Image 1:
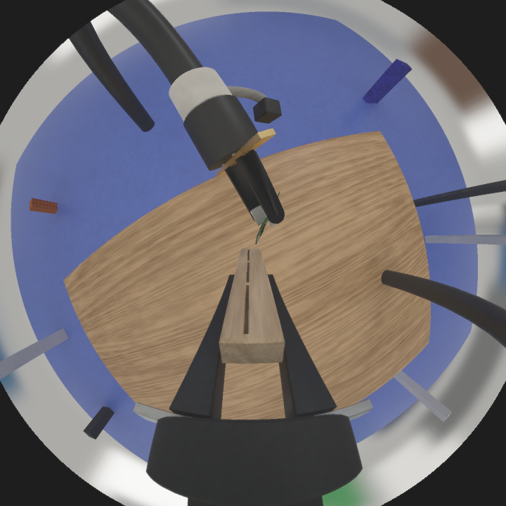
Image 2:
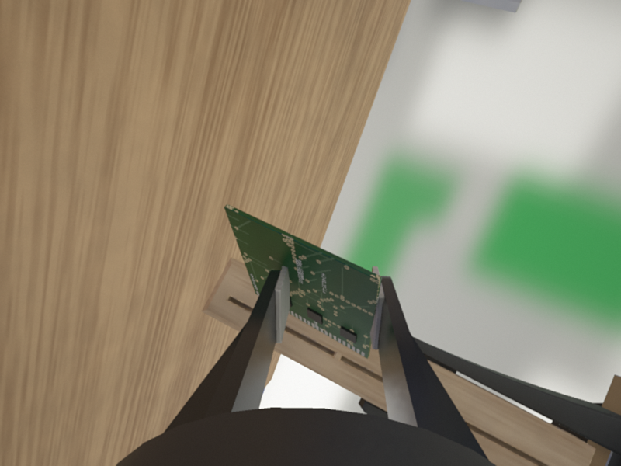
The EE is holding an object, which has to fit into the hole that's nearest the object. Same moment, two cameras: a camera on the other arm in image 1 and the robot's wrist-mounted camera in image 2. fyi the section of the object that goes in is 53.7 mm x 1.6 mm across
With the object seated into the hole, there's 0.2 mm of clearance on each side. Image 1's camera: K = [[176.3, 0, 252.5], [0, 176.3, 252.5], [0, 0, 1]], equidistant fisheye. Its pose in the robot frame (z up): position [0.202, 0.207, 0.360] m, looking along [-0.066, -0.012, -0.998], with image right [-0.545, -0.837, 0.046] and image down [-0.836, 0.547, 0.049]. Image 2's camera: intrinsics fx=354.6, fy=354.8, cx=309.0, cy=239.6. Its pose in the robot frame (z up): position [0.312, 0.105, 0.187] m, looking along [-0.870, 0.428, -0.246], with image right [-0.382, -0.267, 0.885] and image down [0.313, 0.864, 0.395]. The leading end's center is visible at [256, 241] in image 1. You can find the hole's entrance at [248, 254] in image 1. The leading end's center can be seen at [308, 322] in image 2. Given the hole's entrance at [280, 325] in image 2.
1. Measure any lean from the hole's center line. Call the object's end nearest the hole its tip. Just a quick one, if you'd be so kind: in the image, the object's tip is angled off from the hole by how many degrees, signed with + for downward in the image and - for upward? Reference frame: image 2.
+32°
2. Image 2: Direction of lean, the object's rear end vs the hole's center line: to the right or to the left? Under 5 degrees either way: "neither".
neither
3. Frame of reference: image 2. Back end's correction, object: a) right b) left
a
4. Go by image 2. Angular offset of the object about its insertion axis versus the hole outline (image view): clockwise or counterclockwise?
clockwise
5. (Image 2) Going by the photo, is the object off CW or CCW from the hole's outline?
It's off 5° CW.
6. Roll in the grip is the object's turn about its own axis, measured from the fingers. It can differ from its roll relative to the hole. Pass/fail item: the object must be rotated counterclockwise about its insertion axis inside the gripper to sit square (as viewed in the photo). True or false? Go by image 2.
True
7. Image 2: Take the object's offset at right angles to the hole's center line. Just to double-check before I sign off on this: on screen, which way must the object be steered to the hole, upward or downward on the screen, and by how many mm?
Downward, 3.3 mm
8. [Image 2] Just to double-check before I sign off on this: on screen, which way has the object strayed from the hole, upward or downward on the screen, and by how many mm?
Upward, 3.3 mm
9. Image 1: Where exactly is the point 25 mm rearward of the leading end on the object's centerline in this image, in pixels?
[265, 222]
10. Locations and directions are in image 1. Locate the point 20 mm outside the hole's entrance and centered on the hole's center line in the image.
[248, 237]
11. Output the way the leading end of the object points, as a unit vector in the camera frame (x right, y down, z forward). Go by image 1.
[-0.44, 0.89, -0.10]
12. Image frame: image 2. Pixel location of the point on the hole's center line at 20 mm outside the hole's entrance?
[276, 332]
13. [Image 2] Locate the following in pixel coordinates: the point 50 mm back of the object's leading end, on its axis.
[296, 246]
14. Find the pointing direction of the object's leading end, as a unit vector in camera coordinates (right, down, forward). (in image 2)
[0.07, 0.63, 0.77]
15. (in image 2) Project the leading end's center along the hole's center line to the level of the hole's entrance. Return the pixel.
[309, 318]
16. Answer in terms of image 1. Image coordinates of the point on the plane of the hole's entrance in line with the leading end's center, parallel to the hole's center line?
[256, 256]
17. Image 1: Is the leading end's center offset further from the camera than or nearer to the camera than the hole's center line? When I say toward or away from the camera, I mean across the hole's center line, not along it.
nearer
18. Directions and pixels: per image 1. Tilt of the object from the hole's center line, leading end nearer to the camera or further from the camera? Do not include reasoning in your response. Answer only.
nearer
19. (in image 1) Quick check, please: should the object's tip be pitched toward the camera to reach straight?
No
